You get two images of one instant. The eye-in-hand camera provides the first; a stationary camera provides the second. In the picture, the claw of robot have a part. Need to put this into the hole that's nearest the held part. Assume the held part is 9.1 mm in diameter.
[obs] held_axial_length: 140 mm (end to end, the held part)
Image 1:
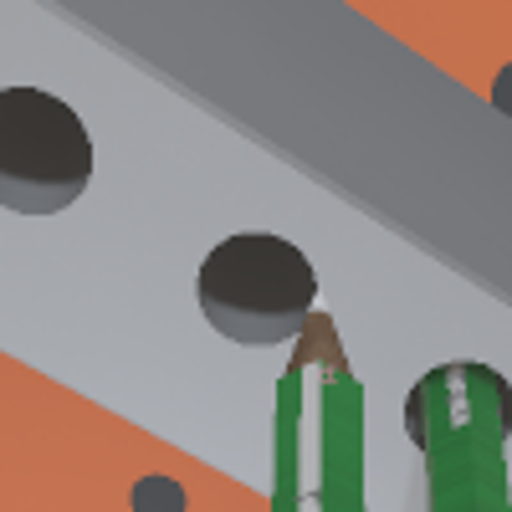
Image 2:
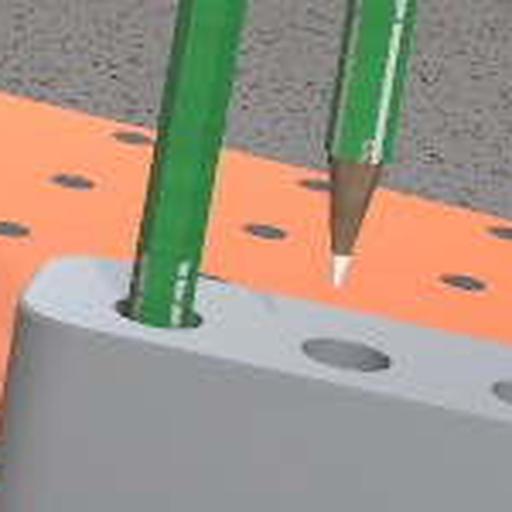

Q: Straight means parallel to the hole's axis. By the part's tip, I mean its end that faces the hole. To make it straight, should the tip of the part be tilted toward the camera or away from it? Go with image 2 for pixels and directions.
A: The tip should be tilted 2° away from the camera.
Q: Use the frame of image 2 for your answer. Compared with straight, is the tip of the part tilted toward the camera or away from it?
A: The tip is tilted 2° toward the camera.
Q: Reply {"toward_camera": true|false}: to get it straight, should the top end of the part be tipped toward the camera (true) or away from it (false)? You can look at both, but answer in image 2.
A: {"toward_camera": true}
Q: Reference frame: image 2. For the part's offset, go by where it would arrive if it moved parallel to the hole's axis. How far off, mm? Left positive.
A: 3.1 mm
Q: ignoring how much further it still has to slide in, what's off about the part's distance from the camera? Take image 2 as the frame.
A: it's too close
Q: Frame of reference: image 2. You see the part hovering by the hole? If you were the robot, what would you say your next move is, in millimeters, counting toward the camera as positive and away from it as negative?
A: -8.0 mm
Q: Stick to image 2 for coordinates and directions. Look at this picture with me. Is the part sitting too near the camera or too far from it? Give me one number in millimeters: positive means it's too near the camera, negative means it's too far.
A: +8.0 mm
